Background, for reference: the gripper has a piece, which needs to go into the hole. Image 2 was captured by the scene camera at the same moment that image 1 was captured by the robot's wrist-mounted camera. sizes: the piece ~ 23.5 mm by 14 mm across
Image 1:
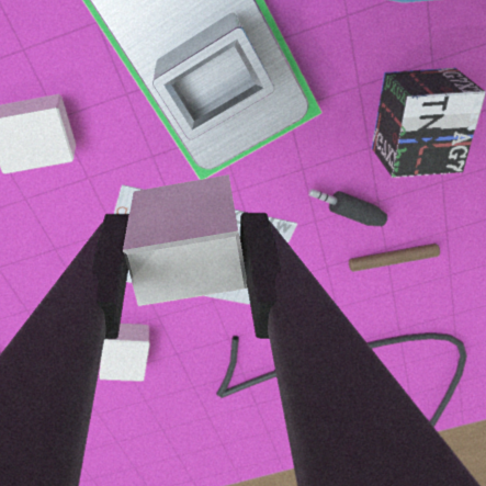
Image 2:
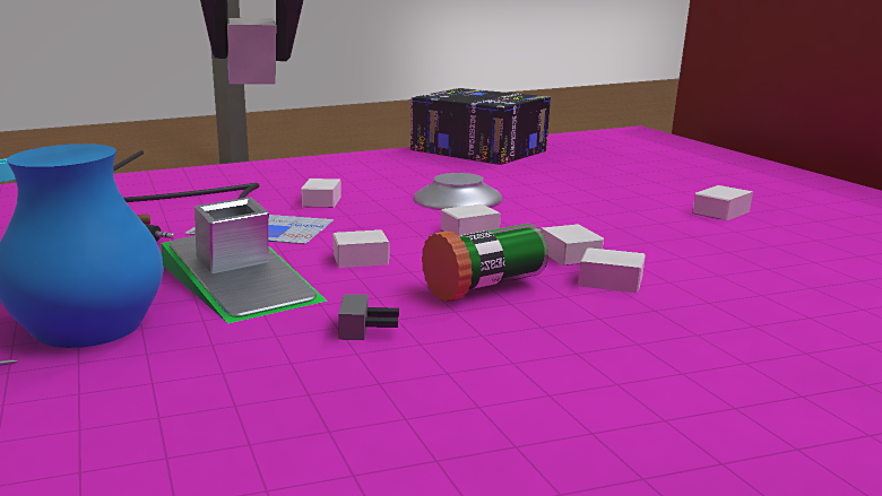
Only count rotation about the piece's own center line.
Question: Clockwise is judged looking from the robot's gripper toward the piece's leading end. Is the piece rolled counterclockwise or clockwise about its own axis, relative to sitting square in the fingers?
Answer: counterclockwise
